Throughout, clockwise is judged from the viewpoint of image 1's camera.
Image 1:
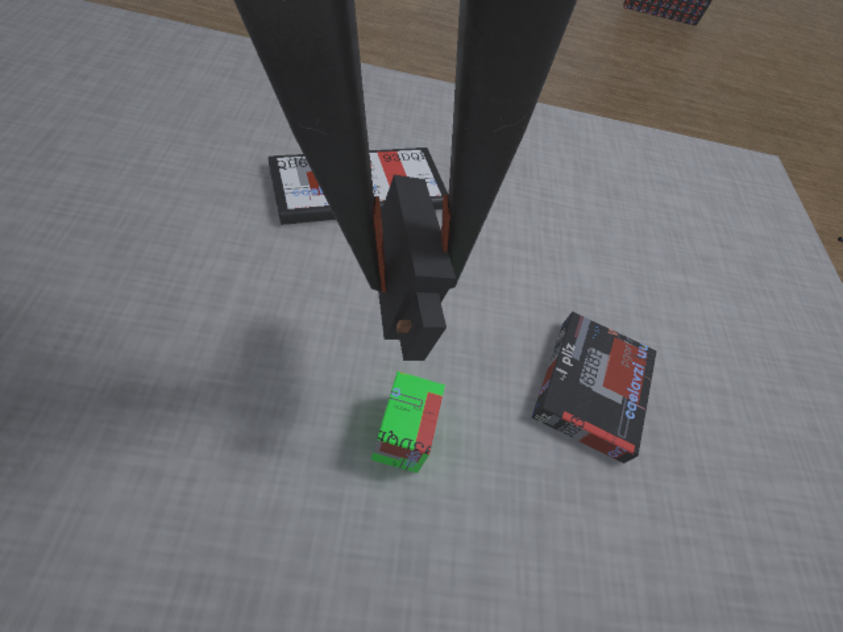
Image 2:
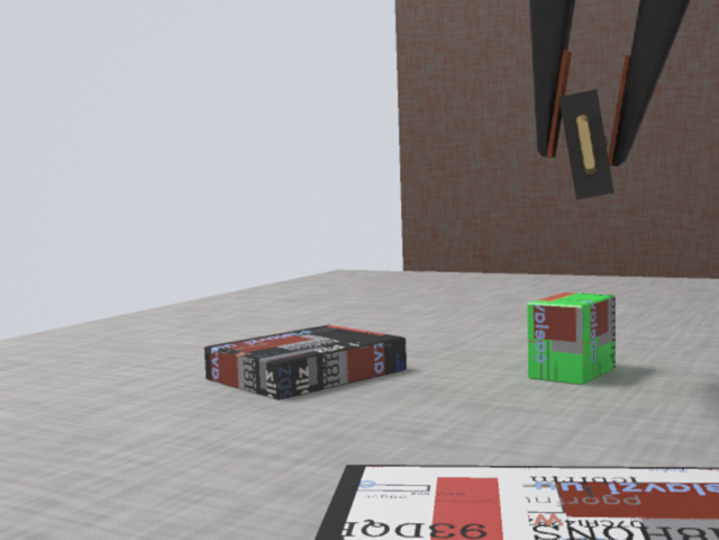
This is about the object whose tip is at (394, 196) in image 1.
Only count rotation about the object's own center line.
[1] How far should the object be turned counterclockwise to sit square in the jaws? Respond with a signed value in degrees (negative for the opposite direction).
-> +18.6
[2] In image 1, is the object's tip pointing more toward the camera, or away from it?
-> away
